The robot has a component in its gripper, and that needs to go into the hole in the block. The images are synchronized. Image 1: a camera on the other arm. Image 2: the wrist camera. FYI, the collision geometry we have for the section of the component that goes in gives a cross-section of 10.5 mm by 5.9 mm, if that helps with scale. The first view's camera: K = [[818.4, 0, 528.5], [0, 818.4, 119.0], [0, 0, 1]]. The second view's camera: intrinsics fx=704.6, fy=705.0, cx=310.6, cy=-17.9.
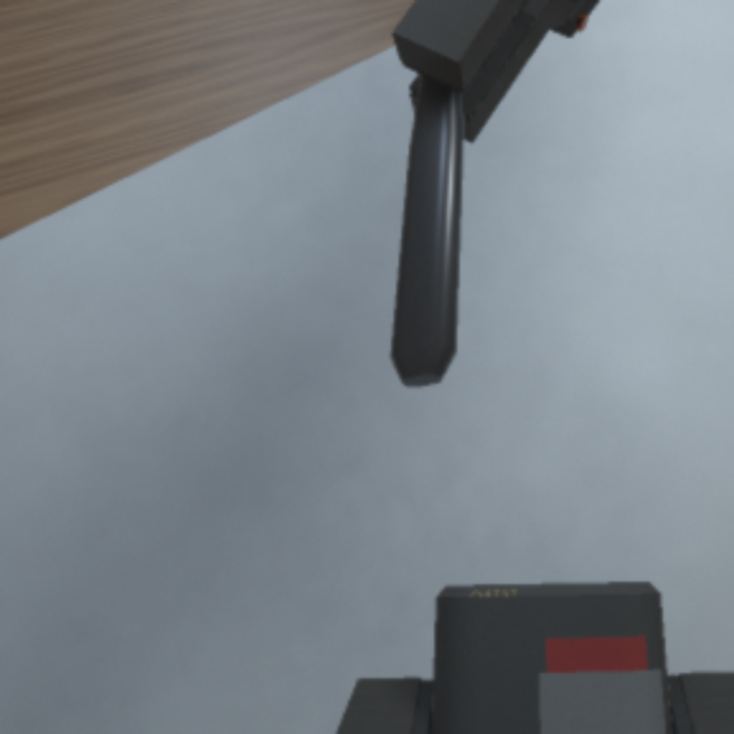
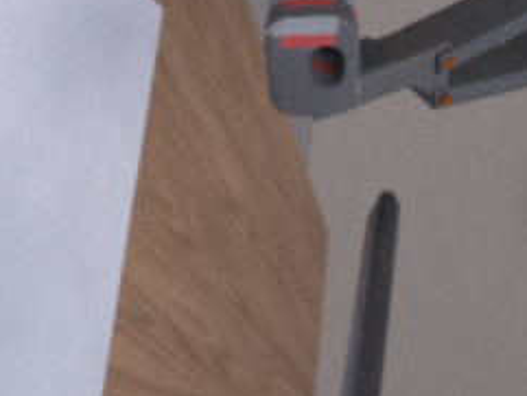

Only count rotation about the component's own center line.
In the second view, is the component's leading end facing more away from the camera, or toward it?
Away
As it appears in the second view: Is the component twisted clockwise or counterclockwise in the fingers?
Clockwise
